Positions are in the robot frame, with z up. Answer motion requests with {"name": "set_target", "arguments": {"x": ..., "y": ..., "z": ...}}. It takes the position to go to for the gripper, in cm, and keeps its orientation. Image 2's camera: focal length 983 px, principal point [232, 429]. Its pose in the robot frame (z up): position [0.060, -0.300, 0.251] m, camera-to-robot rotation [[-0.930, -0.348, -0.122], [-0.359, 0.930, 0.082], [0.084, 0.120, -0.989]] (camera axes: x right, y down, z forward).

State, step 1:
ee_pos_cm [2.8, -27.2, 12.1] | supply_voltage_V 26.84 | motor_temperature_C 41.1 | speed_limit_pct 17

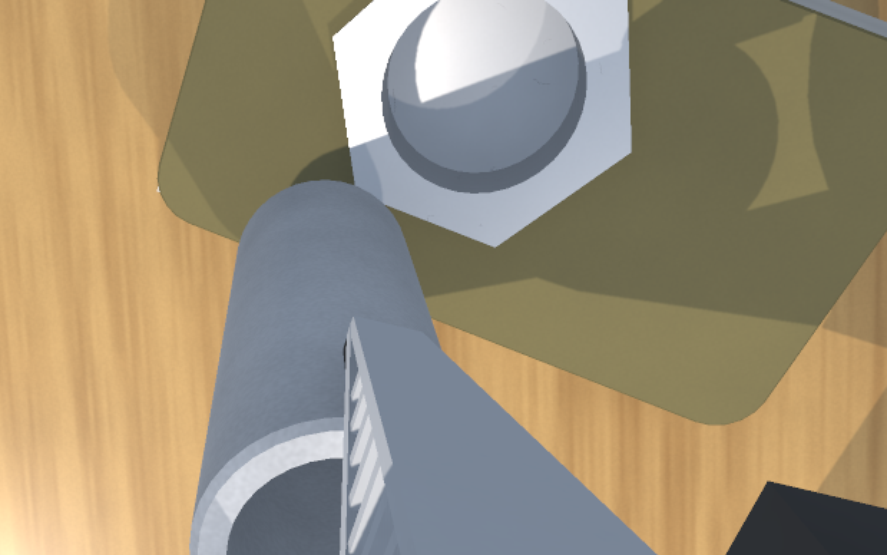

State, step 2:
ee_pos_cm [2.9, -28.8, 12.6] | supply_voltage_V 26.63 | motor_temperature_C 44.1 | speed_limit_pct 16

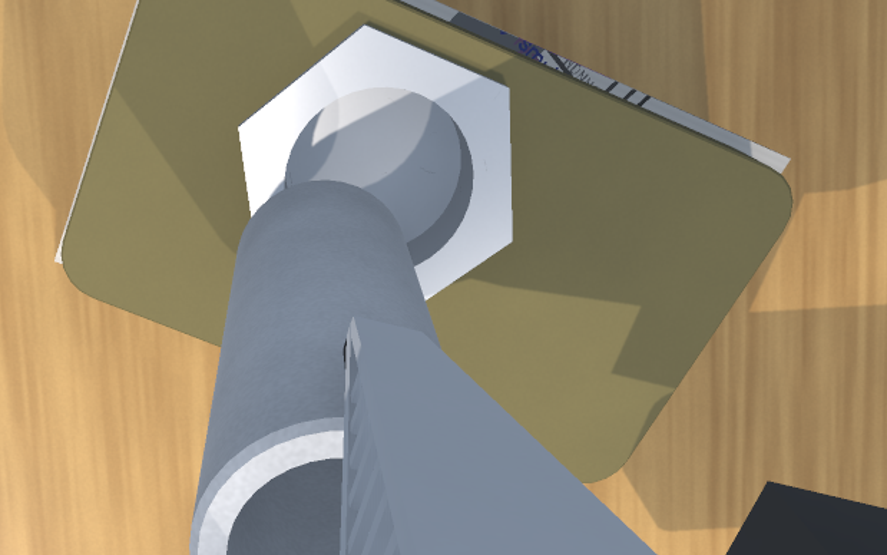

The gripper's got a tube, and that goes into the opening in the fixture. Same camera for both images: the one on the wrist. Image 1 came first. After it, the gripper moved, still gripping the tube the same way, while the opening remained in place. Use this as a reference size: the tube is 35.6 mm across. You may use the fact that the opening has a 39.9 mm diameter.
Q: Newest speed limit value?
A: 16%
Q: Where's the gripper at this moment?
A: [2.9, -28.8, 12.6]
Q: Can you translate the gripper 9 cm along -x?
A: {"name": "set_target", "arguments": {"x": -6.1, "y": -28.8, "z": 12.6}}
